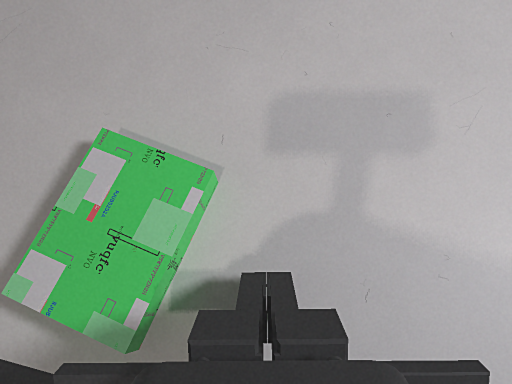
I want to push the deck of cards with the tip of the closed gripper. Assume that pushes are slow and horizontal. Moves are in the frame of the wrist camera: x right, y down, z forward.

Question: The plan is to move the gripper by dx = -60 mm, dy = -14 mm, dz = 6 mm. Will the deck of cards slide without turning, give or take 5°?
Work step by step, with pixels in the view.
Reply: The push goes from [266, 292] to [138, 258].
In the view, it goes mostly left.
The center of mass is at [119, 233].
The push's line passes below the center of mass.
Pushing left, below the center of mass, turns it clockwise.
Answer: No.

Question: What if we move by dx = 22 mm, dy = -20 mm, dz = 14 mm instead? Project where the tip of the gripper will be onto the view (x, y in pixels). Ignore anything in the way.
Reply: [310, 243]

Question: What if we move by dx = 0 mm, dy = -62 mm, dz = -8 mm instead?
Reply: [267, 153]
